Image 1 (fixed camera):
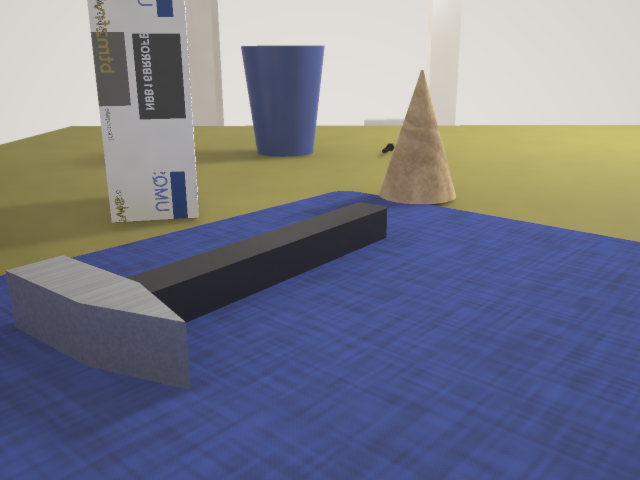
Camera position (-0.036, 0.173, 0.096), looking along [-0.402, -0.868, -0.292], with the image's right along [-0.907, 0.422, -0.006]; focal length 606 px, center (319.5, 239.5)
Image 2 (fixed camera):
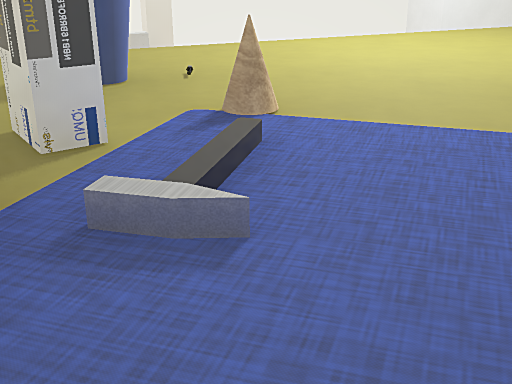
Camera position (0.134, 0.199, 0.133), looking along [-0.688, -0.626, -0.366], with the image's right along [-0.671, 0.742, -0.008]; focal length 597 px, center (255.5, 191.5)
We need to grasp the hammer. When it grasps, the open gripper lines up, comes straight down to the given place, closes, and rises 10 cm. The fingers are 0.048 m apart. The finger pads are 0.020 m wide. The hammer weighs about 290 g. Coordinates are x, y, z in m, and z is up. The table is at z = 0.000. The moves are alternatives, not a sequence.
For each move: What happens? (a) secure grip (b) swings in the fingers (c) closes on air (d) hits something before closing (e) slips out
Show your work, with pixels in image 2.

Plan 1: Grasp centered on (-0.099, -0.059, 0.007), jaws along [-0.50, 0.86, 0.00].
Open fingertips: (162, 176) and (237, 180)
Their height above the table: 0.007 m
Way in: clear.
The fingers overlap it by 0.010 m from their tips.
Width at the pads: 0.020 m
Once gripped, the pads press on it head-on.
Weight: about 290 g
Center of mass: (163, 201), 0.049 m horizontally from the middle of where it's gripped
The pads can hold that.
Answer: a

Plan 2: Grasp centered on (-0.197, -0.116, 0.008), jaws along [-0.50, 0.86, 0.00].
Open fingertips: (212, 127) and (271, 129)
Their height above the table: 0.008 m
Way in: clear.
The fingers overlap it by 0.009 m from their tips.
Width at the pads: 0.019 m
Once gripped, the pads press on it head-on.
Weight: about 290 g
Center of mass: (163, 201), 0.159 m horizontally from the middle of where it's gripped
That's more twist than the pads can resist.
Answer: b

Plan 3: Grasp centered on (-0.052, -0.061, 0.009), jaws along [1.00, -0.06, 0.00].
Open fingertips: (98, 207) and (170, 184)
Their height above the table: 0.009 m
Way in: a finger hits the hammer at (92, 184).
Answer: d

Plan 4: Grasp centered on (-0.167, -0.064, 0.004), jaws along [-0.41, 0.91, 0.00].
Open fingertips: (234, 151) and (299, 157)
Their height above the table: 0.004 m
Way in: a finger hits the hammer at (237, 131).
Answer: d

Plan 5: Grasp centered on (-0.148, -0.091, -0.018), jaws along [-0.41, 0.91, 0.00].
Open fingertips: (190, 178) and (252, 185)
Their height above the table: -0.018 m
Way in: a finger hits the table at (194, 152).
Answer: d

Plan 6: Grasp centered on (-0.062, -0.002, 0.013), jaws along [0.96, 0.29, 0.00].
Open fingertips: (198, 228) and (243, 194)
Their height above the table: 0.013 m
Way in: clear.
The fingers overlap it by 0.009 m from their tips.
Width at the pads: 0.013 m
Once gripped, the pads press on it about 15° from head-on.
Weight: about 290 g
Center of mass: (163, 201), 0.037 m horizontally from the middle of where it's gripped
The pads can hold that.
Answer: a
